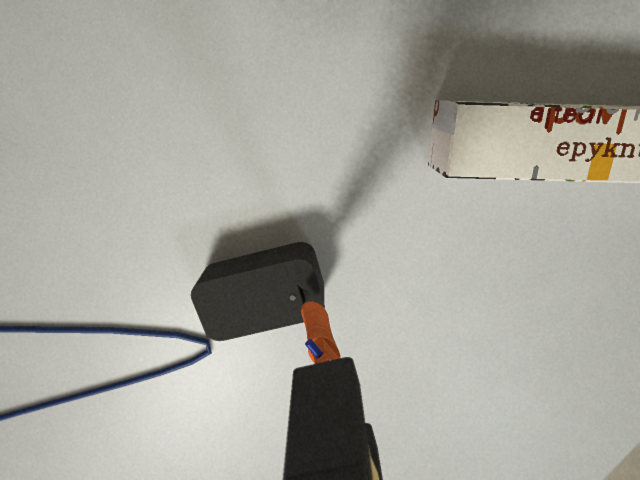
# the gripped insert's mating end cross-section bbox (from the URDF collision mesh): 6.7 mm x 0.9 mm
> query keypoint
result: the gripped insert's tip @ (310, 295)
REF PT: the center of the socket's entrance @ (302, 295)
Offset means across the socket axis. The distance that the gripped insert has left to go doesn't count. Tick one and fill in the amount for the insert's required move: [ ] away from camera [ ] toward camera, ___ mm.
Away from camera, 1.2 mm

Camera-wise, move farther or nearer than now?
Farther

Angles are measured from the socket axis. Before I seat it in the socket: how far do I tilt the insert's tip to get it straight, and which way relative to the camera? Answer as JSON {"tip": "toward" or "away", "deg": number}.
{"tip": "toward", "deg": 4}

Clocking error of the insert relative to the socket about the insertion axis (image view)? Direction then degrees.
CCW 21 deg

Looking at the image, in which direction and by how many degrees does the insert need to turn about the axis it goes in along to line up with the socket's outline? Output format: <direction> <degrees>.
clockwise 21
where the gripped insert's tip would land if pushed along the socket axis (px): (310, 292)
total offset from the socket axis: 2.9 mm
